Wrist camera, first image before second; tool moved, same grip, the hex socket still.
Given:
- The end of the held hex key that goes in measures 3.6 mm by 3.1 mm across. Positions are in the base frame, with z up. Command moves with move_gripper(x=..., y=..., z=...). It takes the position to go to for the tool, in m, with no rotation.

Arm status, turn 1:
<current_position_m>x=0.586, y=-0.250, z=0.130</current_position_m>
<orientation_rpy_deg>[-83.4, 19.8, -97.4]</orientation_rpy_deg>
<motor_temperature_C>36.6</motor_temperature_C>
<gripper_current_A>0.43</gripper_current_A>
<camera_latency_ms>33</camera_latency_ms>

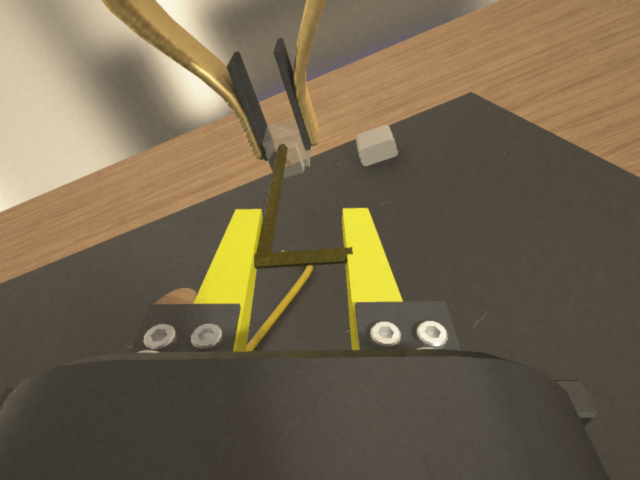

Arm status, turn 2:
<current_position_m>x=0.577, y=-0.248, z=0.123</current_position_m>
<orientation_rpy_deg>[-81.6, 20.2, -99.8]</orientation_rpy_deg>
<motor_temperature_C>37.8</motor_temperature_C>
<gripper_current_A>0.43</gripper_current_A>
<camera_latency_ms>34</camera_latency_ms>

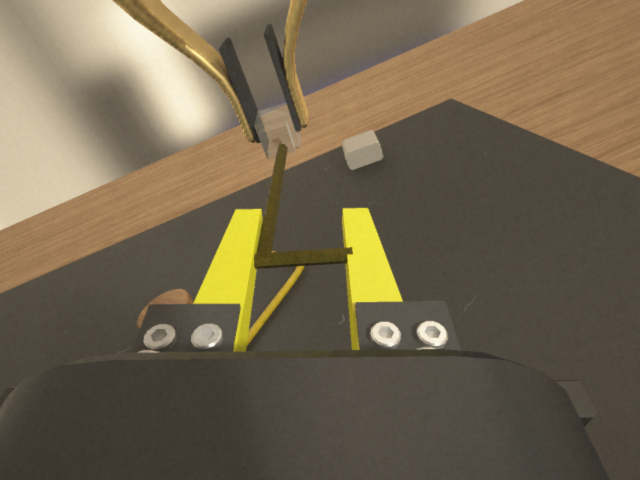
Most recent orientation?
[-81.6, 20.2, -99.8]

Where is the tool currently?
x=0.577, y=-0.248, z=0.123
